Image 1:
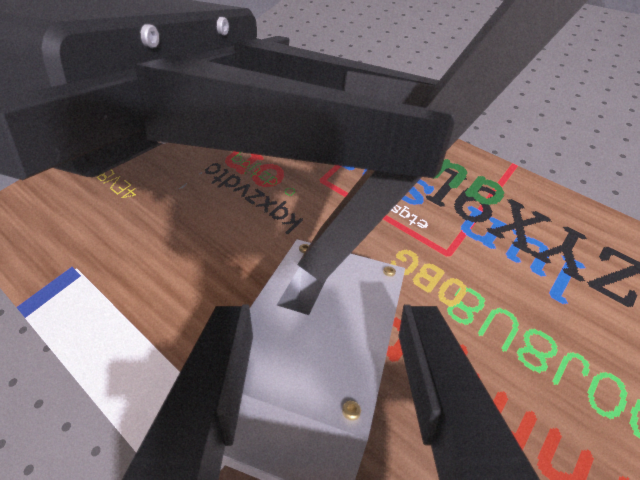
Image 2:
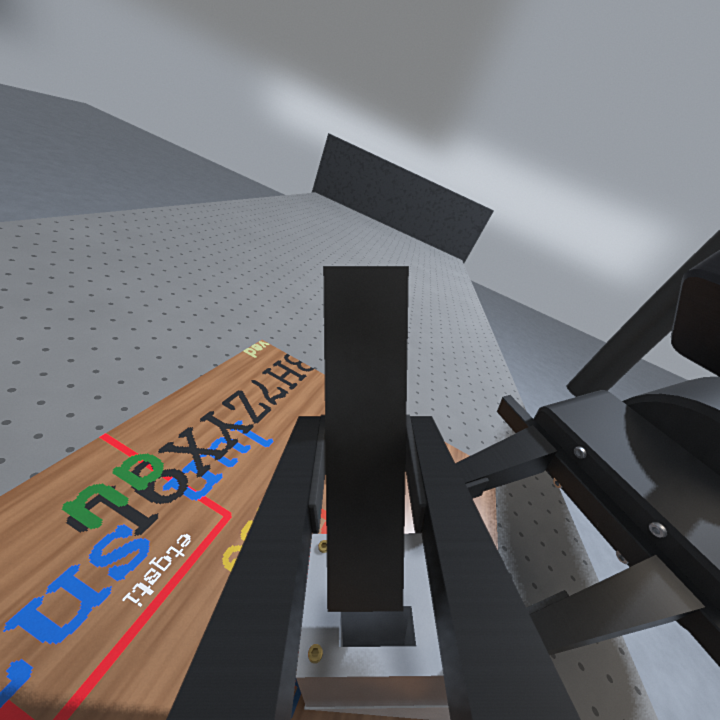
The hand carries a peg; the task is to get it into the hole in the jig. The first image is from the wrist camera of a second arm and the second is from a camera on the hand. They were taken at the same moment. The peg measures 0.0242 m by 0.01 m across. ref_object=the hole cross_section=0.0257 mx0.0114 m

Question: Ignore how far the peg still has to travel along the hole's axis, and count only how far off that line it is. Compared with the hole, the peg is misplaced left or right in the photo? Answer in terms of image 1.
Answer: Right

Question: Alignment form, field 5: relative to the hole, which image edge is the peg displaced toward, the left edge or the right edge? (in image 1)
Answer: Right edge

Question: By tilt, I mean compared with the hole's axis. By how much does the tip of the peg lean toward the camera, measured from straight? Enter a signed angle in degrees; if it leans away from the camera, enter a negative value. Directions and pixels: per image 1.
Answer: -7°

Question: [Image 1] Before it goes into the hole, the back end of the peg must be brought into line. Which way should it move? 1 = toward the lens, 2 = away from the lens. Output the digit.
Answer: 2

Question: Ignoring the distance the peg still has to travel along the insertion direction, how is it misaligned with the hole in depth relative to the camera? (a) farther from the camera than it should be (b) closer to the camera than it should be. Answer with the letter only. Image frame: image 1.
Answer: a

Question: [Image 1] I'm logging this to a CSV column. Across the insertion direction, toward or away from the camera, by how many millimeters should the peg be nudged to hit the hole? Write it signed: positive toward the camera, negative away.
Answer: 3.2

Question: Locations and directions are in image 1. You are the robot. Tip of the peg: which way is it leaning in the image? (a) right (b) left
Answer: b

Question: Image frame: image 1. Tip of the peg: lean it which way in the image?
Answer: Right
